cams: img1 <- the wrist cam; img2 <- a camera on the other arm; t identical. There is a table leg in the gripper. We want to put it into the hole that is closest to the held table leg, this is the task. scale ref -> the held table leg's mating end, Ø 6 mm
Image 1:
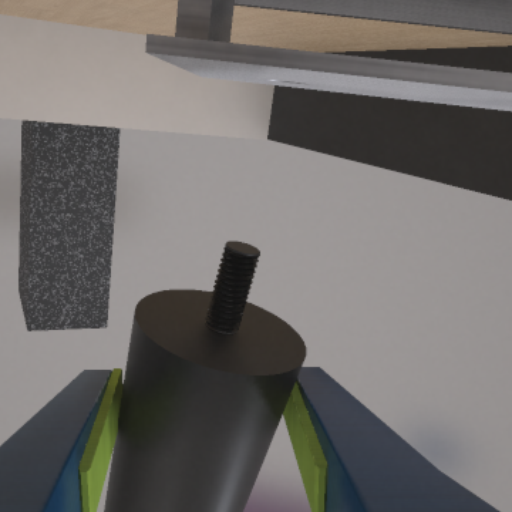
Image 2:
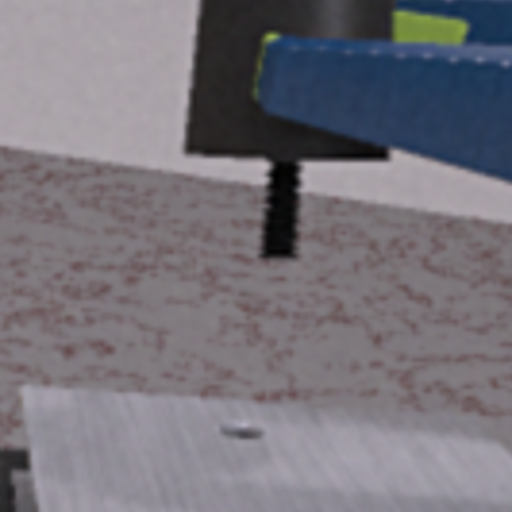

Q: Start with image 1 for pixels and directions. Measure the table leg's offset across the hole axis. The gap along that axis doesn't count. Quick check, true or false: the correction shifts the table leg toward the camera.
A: False
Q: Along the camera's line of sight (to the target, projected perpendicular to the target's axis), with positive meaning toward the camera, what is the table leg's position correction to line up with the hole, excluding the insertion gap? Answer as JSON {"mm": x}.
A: {"mm": -3}
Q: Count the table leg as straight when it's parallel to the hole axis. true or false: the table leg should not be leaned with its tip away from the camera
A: false
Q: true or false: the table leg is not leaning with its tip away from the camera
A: true
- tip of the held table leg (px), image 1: (243, 247)
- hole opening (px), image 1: (284, 81)
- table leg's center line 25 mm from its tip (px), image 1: (206, 381)
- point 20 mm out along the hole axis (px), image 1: (266, 212)
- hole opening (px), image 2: (241, 430)
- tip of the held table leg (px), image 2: (278, 258)
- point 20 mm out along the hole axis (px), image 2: (260, 299)
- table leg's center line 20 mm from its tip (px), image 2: (288, 115)
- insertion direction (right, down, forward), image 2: [-0.08, 0.92, 0.38]
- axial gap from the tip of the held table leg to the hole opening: 26 mm
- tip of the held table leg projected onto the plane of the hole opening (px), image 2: (252, 424)
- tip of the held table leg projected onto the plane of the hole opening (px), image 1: (265, 79)
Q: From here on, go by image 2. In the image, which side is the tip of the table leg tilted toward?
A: Right
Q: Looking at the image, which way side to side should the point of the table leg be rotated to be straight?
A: Left
